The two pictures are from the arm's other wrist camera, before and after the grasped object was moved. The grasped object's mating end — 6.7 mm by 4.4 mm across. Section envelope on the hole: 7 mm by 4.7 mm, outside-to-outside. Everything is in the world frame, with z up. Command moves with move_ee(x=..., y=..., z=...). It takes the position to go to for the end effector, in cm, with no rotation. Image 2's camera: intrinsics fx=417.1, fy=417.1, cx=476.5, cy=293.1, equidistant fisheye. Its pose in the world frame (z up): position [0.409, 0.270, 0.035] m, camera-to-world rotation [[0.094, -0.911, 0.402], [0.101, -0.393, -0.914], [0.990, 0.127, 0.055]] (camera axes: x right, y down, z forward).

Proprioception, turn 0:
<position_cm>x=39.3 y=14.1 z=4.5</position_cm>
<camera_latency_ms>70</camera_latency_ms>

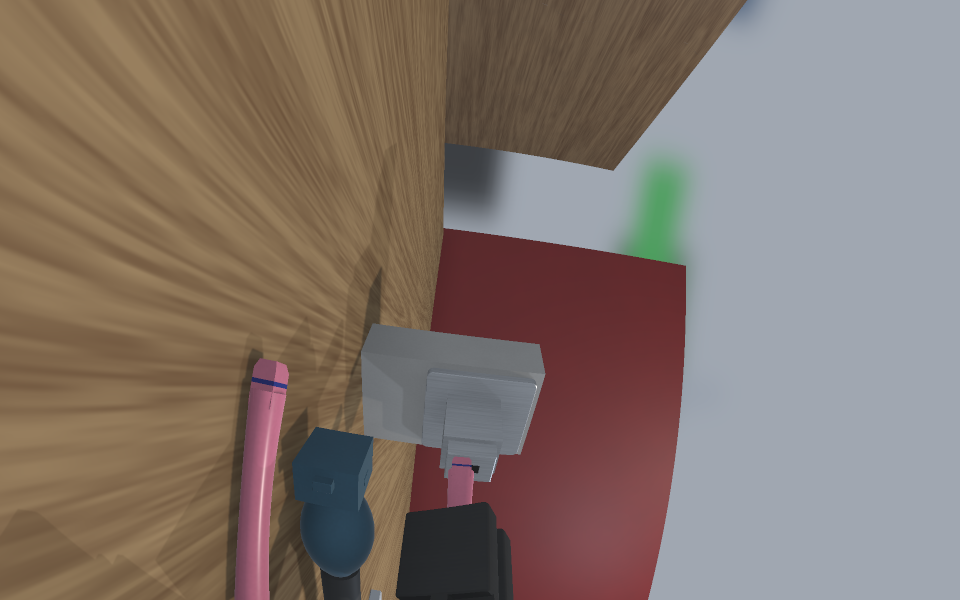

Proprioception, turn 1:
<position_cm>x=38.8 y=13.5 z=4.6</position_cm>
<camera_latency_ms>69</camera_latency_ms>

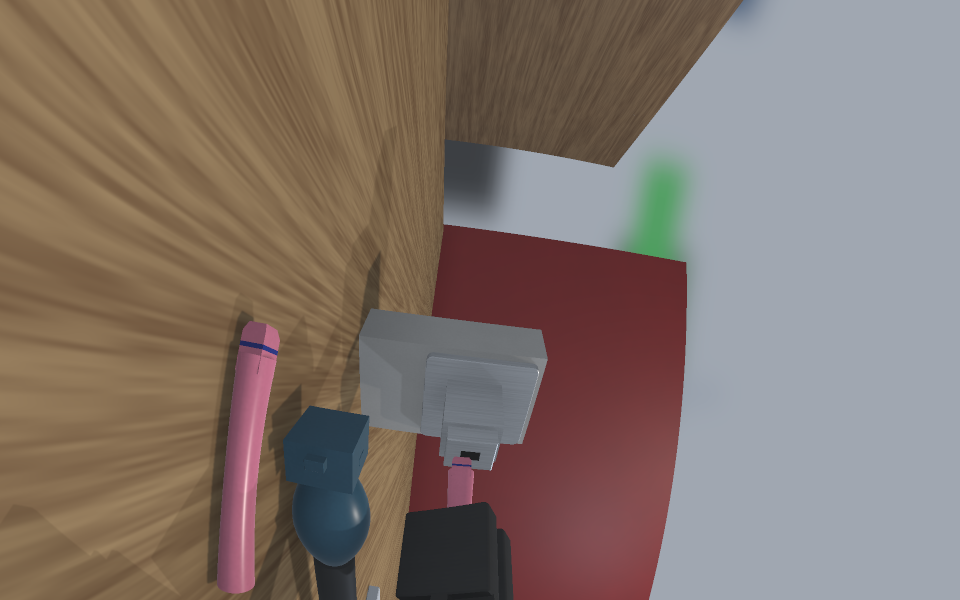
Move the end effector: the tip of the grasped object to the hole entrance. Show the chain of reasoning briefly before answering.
Now at x=38.8 y=13.5 z=4.6
Move by x=0.2 y=-0.2 z=0.3
x: 38.8 + 0.2 = 39.0
y: 13.5 - 0.2 = 13.3
z: 4.6 + 0.3 = 4.9
So: move_ee(x=39.0, y=13.3, z=4.9)
